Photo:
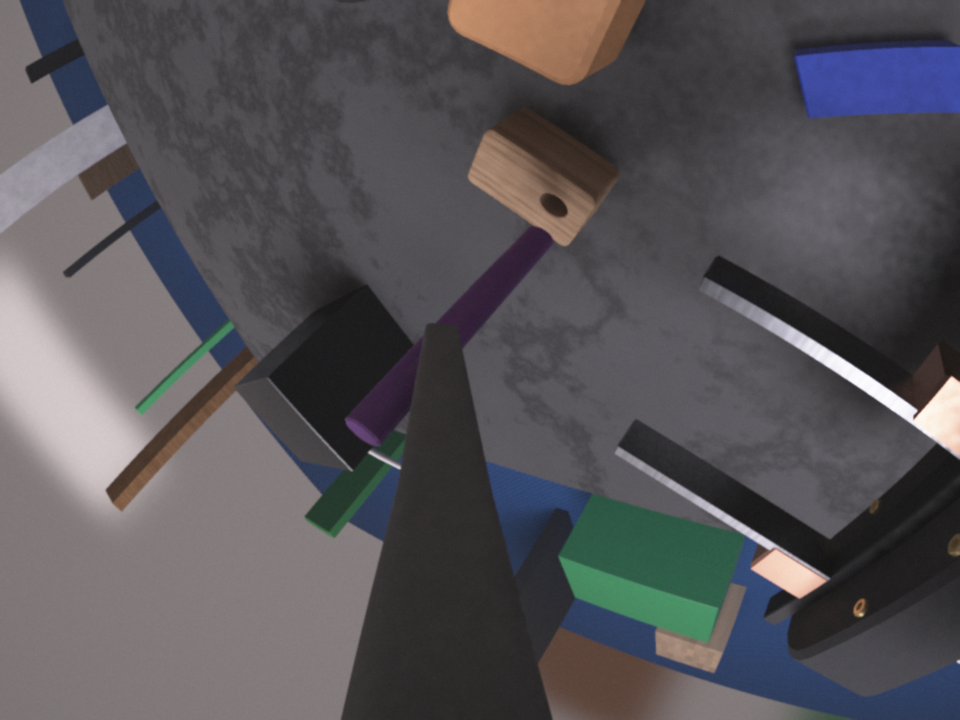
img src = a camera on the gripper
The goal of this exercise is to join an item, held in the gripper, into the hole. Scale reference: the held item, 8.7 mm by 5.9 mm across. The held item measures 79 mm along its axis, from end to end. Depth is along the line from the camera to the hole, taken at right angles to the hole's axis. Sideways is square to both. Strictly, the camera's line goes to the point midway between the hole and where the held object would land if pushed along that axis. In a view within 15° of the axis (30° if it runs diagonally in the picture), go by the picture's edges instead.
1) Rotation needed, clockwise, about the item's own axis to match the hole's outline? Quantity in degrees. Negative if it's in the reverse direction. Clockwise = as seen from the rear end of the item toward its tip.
8
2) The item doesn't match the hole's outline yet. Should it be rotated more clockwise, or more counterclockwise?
It should be rotated more clockwise.
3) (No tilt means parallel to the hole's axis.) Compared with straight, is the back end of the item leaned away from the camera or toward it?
Toward the camera
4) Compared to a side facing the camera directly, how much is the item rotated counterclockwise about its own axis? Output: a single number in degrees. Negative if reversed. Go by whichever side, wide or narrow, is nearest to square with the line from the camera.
17
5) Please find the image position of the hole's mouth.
(553, 205)
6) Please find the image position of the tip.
(540, 235)
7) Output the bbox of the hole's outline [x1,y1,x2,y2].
[539, 193, 567, 217]
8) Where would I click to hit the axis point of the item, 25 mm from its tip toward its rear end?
(498, 281)
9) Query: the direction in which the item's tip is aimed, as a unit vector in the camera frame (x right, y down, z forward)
[0.51, -0.63, 0.58]
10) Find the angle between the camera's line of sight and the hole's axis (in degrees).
38
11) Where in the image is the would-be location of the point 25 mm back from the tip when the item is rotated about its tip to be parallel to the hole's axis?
(497, 284)
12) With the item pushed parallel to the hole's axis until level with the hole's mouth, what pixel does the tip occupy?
(562, 212)
